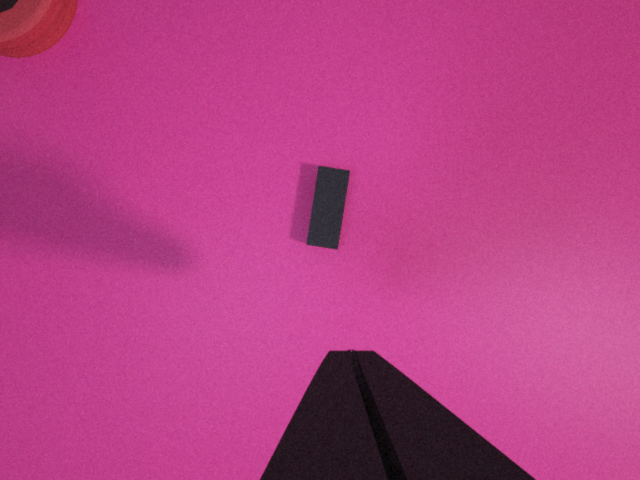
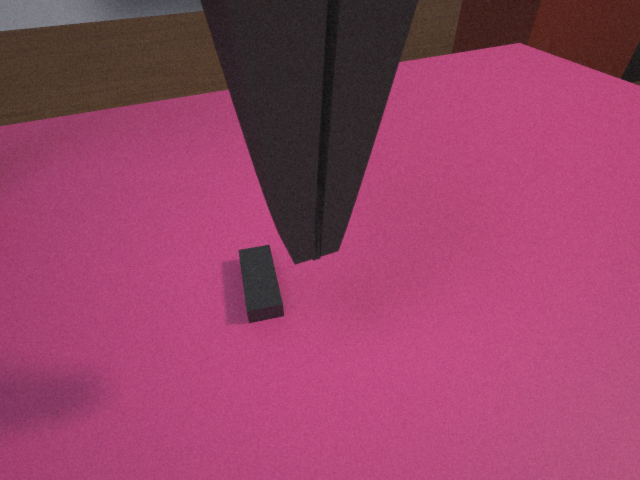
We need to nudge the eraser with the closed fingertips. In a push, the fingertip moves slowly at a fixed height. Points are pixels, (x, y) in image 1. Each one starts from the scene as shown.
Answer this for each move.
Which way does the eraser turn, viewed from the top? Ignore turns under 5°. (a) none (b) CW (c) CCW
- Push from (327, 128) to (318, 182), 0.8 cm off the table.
c
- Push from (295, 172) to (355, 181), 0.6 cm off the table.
b
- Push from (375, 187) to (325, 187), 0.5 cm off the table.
c
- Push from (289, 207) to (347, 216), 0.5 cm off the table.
c
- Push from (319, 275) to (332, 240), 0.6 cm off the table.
c
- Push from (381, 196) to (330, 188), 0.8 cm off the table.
c
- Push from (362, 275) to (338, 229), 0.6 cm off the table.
b
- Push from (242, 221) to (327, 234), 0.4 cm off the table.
c
